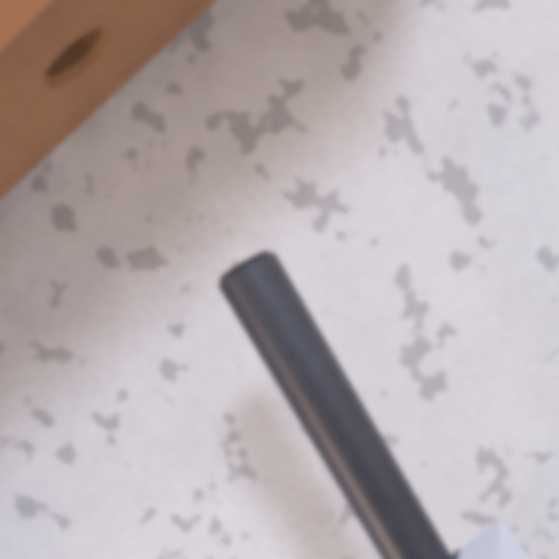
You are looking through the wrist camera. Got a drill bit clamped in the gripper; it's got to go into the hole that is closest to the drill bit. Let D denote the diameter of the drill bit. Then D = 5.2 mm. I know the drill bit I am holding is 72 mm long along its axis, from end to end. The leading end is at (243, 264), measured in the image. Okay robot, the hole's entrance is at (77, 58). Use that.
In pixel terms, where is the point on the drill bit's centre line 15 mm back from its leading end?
(345, 436)
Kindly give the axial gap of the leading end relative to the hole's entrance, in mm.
17.9
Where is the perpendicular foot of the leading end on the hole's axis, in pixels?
(243, 264)
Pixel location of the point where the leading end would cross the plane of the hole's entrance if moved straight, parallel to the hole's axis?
(77, 58)
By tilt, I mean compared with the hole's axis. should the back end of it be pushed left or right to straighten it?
right
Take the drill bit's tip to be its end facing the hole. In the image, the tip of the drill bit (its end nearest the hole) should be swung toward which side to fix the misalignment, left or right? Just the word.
left
